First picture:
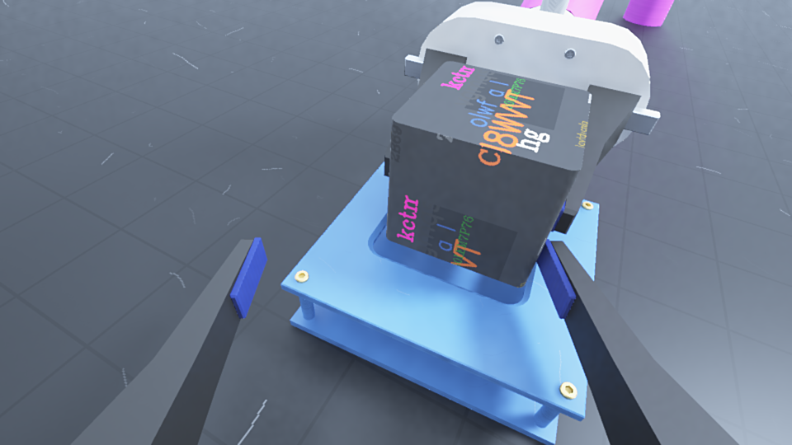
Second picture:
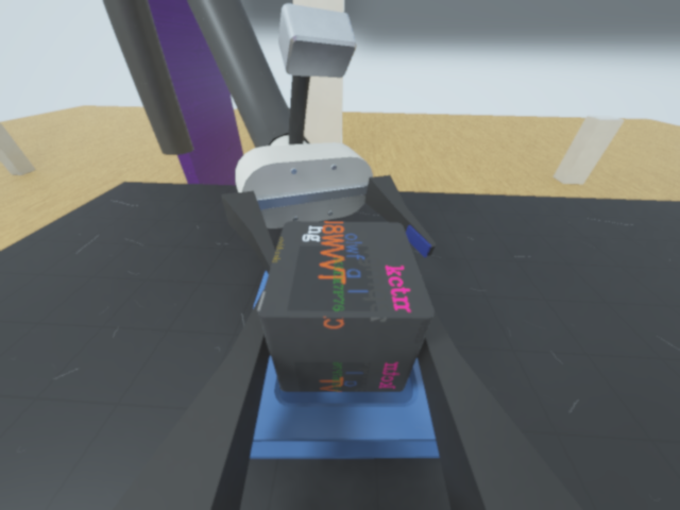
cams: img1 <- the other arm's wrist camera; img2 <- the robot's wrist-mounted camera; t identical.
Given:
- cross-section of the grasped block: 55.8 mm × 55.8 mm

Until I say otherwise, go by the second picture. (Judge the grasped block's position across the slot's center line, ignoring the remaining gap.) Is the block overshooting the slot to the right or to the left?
left
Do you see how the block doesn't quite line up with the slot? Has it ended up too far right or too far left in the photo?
It's ended up too far left.
